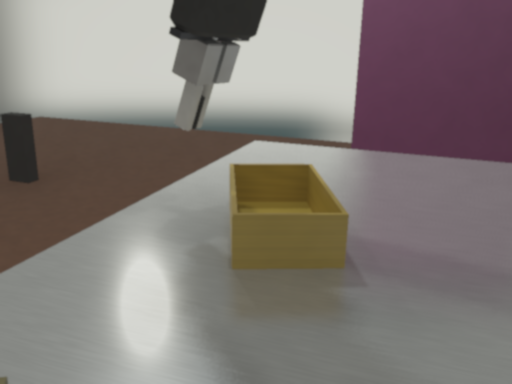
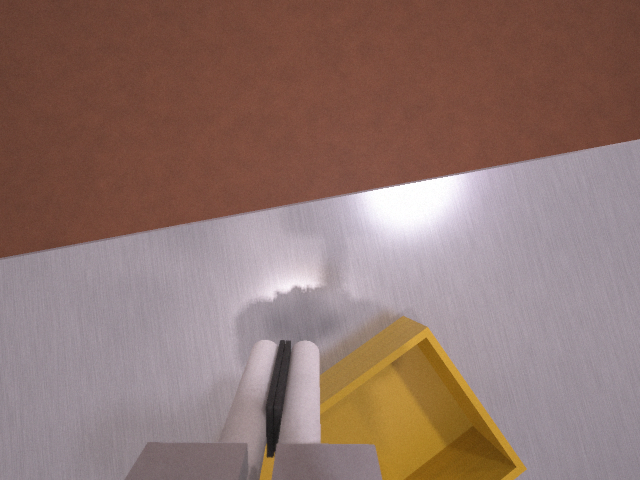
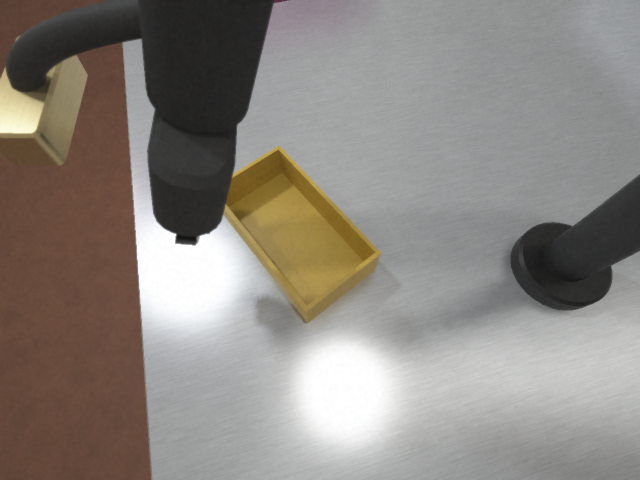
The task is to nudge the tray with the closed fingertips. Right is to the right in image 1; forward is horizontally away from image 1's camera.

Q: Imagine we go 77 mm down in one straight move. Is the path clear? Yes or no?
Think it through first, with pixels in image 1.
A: Path of the gripper's tip: (187, 125) to (189, 205)
Height above the table: 96 mm to 19 mm
Nothing is in the way.
Answer: Yes
